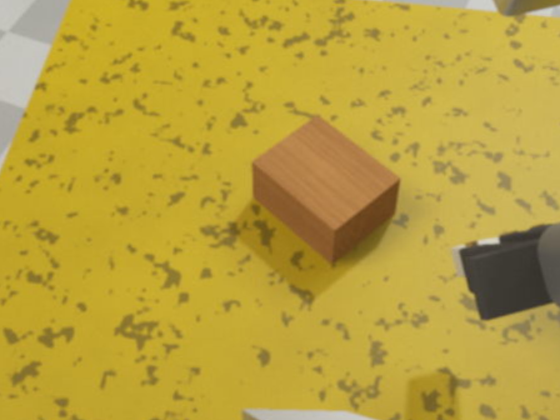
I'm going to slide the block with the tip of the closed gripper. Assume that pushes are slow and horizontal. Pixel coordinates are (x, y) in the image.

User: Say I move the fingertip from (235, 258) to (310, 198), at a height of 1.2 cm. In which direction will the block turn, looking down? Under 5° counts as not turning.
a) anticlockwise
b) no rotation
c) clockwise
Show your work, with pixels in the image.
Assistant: In the image, it goes mostly right.
The center of mass is at (324, 188).
The push's line passes through the center of mass.
Pushing right, through the center of mass, slides it with almost no turn.
Answer: b
